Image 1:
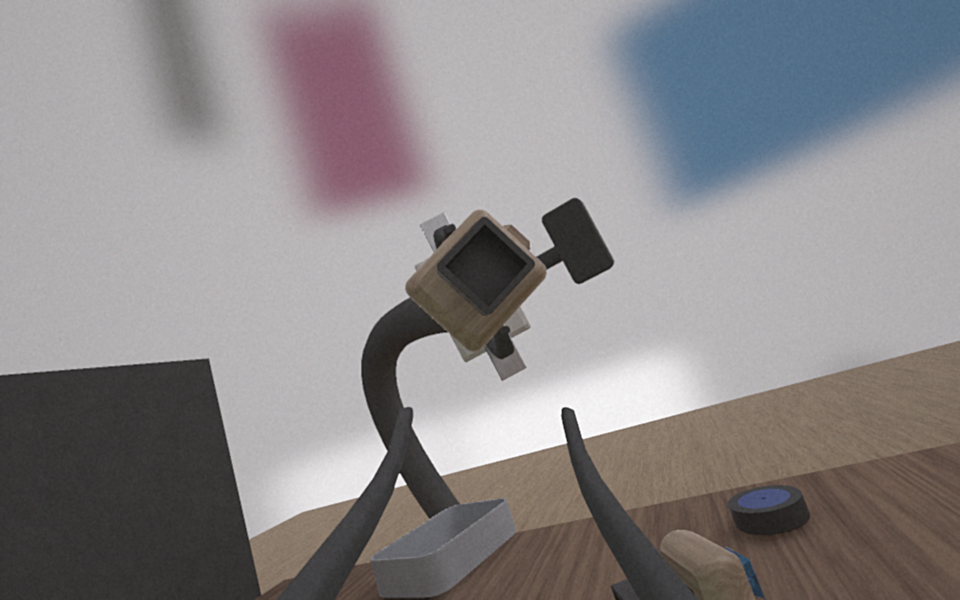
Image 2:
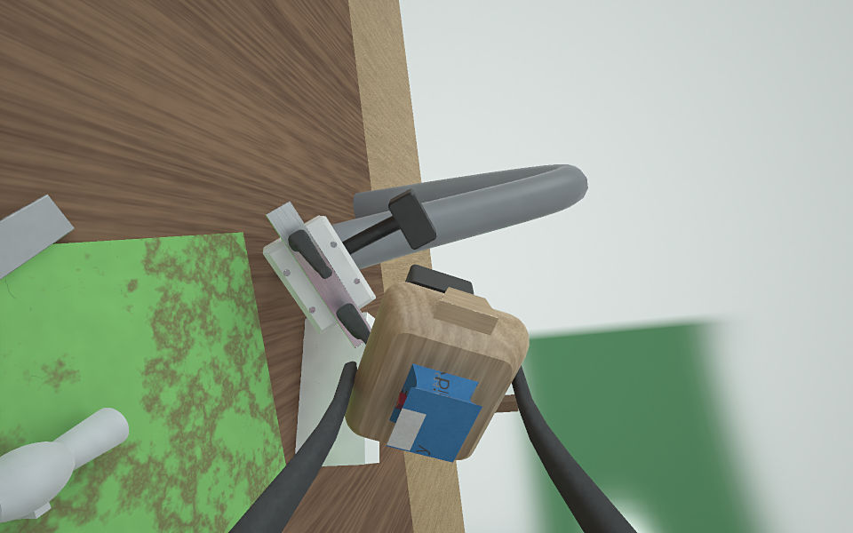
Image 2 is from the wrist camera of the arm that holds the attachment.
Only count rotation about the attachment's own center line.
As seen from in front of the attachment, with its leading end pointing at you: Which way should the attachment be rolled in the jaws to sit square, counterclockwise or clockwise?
Clockwise
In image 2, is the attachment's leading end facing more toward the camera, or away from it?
Away
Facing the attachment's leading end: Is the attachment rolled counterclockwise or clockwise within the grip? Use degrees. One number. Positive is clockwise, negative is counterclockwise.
-19
